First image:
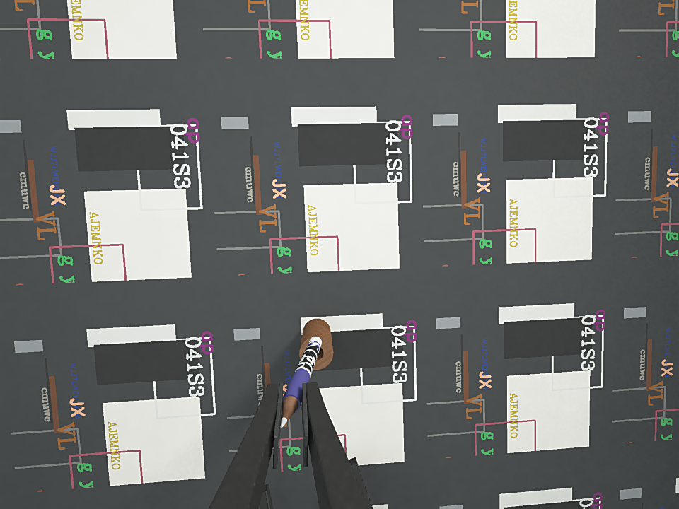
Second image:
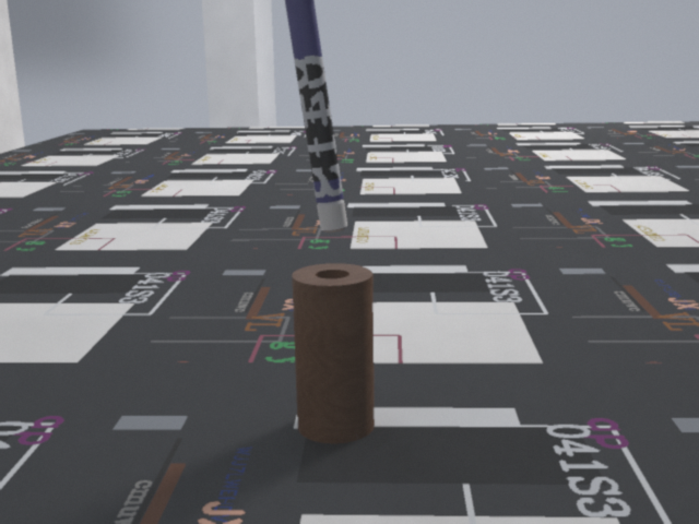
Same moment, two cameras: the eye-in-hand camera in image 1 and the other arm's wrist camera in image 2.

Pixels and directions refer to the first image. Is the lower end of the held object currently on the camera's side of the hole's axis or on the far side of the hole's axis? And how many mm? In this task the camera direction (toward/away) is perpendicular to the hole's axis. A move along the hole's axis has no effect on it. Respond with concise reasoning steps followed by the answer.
The first image: leading end at [315, 341], hole at [316, 353]
The second image: leading end at [334, 230], hole at [332, 274]
Let g be the gap along the axis, d the offset away from the first image's camera, and s the offset to the right in the first image
s ≈ -0.6 mm
In the first image it looks -7.2 mm out along the axis: 0.35 g + 0.94 d = -7.2
In the second image it looks 13.3 mm out along the axis: 0.96 g - 0.27 d - 0.04 s = 13.3
Solving: g = 10.6 mm, d = -11.6 mm
=> 11.6 mm to the camera's side
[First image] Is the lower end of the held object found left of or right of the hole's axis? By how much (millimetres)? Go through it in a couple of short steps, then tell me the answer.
Leading end at [315, 341], hole at [316, 353]
Gap along the axis ≈ 10.5 mm
Pushed straight in, it lands at [315, 336]
Its miss has a component of 0.9 px left
Scale that way ≈ 1.45 px/mm
Offset = 0.9 / 1.45 = 0.6 mm
=> 0.6 mm left
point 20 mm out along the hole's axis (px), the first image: [316, 365]
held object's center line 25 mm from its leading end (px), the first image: [309, 356]
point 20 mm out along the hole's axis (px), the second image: [330, 206]
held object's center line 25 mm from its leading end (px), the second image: [321, 147]
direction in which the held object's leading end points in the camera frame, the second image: [0.14, 0.96, 0.26]
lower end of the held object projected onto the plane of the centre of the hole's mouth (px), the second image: [335, 263]
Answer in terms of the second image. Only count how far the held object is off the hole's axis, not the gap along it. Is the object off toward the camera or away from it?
away
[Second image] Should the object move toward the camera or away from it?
toward
